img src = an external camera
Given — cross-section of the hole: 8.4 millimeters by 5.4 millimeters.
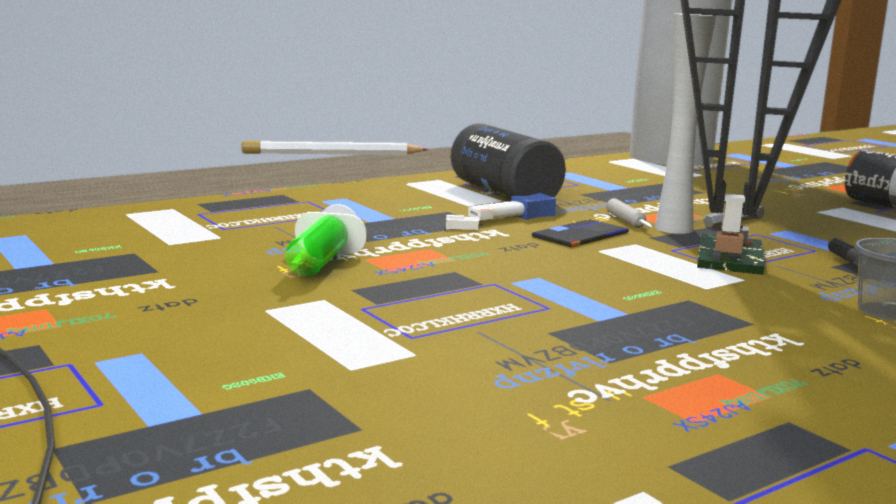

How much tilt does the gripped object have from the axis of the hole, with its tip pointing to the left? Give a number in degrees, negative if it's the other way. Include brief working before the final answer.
Tip at (730, 230)
10 mm back along its center line: (732, 211)
If it were straight, that would be at (732, 211)
The difference has a component of 0.1 px to the left
At about 2.1 px/mm, that's 0.1 / 2.1 = 0.0 mm
Its rear end leans asin(0.0 / 10) = 0° that way
Answer: 0
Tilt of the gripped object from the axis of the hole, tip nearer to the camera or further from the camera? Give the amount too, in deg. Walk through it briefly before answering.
If it were straight, the gripped object would be seen about 76° from end-on
It's seen about 73° from end-on
Its rear end leans 76 - 73 = 3° nearer to the camera, so its tip points further from the camera
Answer: 3 degrees further
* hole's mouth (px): (730, 234)
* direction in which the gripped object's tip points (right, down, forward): [-0.01, 0.94, 0.33]
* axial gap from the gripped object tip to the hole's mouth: 2.4 mm
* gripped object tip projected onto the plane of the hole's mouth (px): (730, 235)
